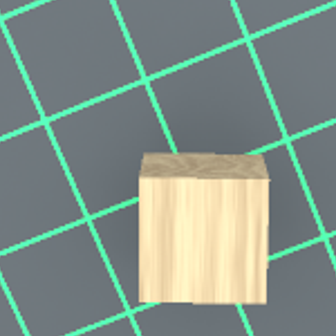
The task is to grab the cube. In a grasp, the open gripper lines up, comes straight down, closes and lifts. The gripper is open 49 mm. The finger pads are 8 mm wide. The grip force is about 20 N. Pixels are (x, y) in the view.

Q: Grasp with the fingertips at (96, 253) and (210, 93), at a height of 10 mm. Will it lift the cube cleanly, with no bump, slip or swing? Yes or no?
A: No
